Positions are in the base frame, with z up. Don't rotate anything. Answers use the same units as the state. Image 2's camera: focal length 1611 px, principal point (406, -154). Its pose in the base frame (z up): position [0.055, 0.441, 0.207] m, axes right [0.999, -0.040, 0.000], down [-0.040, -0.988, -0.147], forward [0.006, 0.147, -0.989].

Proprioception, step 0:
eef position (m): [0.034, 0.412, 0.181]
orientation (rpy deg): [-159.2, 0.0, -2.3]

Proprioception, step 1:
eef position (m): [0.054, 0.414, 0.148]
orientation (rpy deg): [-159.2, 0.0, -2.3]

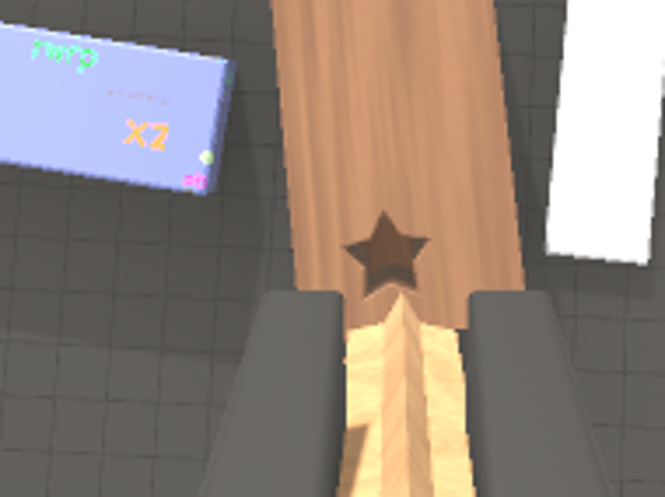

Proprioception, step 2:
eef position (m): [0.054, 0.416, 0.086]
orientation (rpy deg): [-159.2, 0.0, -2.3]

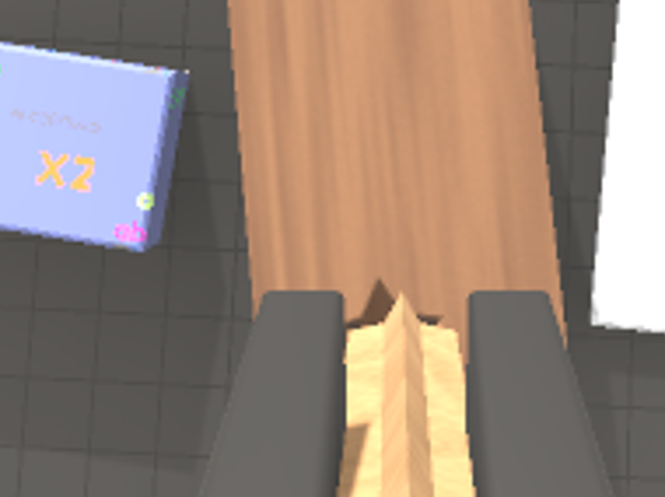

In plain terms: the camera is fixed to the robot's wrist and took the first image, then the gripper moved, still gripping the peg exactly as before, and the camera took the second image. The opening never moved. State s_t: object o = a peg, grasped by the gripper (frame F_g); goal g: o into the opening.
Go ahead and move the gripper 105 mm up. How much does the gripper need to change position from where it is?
[0.000, 0.000, 0.105]
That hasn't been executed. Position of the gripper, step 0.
[0.034, 0.412, 0.181]
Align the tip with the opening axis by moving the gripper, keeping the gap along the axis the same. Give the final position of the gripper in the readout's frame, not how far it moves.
[0.052, 0.413, 0.086]
